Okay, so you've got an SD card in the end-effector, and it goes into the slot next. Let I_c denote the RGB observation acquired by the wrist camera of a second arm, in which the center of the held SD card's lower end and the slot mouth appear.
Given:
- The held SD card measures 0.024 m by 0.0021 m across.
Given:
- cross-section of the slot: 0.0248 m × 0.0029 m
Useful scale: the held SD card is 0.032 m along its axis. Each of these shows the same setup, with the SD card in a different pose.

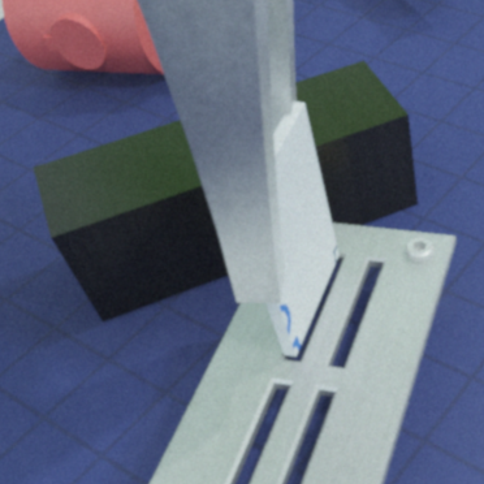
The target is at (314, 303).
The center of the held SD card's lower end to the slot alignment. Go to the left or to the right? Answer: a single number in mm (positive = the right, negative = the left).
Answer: 0.3
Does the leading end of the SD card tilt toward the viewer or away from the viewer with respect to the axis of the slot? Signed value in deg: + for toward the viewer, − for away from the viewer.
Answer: 0
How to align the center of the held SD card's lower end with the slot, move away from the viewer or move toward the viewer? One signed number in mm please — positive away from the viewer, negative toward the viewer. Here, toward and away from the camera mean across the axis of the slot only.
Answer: -0.2
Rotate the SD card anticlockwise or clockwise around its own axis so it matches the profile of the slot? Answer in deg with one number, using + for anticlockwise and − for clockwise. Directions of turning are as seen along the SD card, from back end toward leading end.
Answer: 0
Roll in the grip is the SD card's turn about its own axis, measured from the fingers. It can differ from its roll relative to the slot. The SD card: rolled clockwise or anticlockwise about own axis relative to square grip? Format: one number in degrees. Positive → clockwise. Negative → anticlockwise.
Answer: 14
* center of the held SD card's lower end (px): (313, 303)

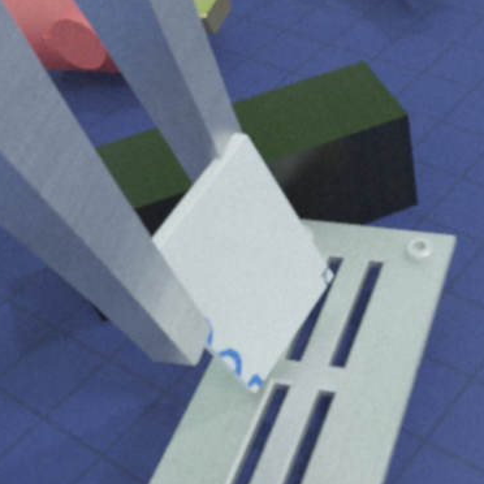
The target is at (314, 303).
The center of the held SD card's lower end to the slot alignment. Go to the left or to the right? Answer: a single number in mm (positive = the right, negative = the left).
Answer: 5.1
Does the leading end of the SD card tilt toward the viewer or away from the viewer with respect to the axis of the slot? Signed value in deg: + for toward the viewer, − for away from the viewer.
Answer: -2
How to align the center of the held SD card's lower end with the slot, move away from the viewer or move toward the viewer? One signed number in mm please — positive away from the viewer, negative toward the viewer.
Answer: 7.8
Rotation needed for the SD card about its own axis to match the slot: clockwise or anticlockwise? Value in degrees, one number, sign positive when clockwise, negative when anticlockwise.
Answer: -17
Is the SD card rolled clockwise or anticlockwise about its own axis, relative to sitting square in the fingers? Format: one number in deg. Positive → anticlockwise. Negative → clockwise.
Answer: -17
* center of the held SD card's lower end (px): (291, 331)

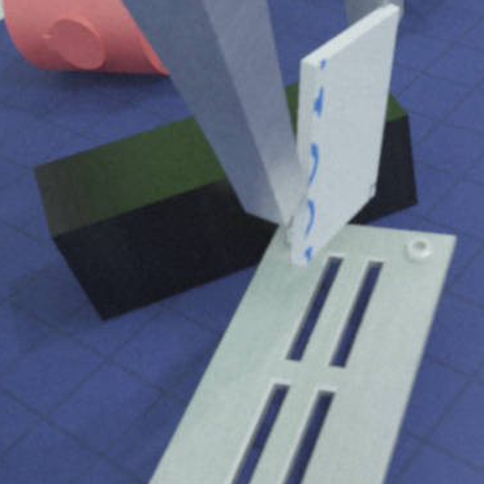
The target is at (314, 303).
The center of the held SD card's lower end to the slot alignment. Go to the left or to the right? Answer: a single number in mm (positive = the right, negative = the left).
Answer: -6.4
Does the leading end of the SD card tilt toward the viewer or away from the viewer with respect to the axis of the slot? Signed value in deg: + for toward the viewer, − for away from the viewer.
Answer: 3
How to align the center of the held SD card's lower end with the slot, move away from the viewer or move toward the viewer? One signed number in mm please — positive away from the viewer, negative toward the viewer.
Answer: -1.8
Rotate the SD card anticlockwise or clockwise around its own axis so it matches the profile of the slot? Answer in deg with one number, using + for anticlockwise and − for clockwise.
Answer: 11
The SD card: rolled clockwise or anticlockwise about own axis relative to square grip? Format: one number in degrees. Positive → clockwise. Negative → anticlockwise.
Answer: 3
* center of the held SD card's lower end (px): (335, 227)

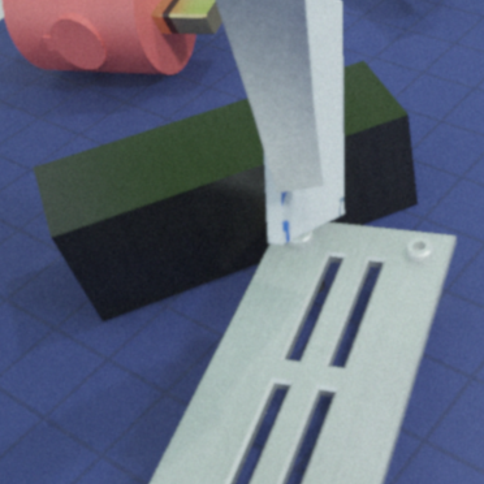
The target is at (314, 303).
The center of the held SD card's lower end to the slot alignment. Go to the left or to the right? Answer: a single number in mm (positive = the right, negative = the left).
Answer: -2.3
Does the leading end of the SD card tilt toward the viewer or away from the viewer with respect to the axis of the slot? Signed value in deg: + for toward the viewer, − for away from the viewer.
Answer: 28
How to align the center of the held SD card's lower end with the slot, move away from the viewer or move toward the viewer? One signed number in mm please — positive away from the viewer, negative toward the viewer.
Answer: 3.7
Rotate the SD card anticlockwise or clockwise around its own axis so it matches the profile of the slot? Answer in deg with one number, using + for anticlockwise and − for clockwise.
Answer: 1
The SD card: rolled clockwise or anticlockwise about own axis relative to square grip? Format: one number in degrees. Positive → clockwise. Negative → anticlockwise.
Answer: 30
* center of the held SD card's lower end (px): (309, 227)

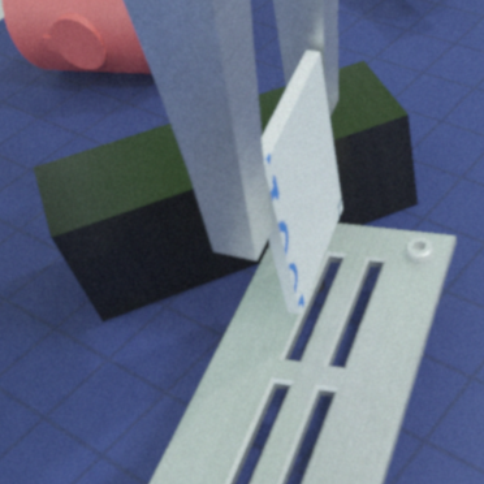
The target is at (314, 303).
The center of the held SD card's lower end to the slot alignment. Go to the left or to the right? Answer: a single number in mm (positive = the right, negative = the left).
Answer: -2.3
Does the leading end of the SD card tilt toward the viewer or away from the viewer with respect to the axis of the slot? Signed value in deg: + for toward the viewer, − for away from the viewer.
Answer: -6
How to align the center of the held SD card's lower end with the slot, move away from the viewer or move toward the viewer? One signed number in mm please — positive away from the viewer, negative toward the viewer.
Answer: -3.7
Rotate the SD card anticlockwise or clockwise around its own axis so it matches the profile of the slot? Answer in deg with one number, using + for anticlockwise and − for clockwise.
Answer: 0
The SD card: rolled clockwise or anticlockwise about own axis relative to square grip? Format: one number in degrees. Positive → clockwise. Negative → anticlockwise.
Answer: 0
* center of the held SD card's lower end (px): (316, 258)

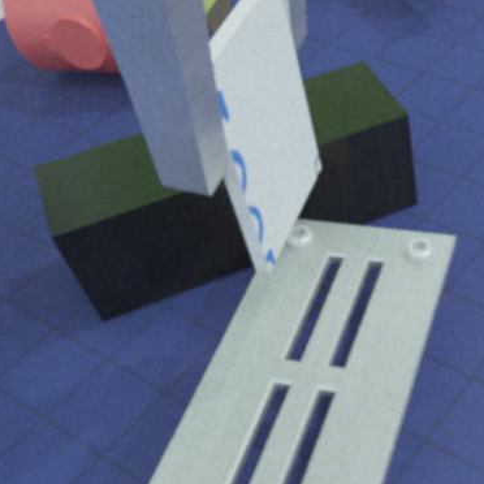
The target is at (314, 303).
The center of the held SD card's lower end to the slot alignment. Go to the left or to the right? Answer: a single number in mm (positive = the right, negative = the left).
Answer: 0.0
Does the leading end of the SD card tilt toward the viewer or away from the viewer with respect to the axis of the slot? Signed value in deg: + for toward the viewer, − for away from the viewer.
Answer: 0
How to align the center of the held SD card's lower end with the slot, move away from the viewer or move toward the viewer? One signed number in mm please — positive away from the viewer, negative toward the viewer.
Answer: 0.0
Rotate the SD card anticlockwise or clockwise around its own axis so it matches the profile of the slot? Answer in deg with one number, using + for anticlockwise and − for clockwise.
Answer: 0
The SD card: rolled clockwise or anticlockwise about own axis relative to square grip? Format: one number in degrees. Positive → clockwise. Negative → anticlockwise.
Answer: 0
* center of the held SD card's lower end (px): (290, 217)

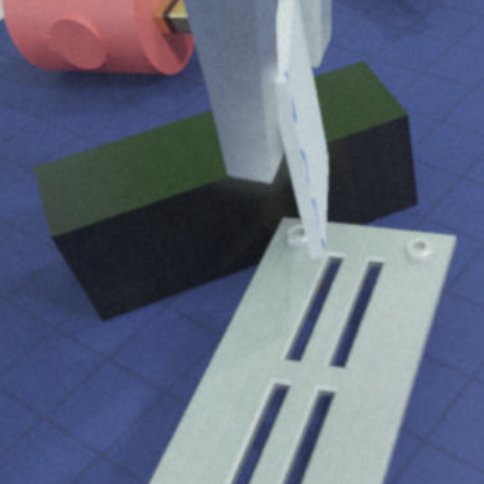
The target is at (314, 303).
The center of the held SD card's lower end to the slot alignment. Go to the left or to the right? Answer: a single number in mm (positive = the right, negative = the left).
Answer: -5.0
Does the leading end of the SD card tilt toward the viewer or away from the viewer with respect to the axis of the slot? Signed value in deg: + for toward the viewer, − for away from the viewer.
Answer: -3
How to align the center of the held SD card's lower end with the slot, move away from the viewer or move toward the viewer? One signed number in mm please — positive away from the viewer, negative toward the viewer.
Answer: -8.6
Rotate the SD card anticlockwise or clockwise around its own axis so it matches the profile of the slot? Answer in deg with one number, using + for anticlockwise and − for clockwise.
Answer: -16
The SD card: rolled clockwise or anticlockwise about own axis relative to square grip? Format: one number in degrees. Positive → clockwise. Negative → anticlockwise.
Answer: -12
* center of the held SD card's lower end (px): (320, 206)
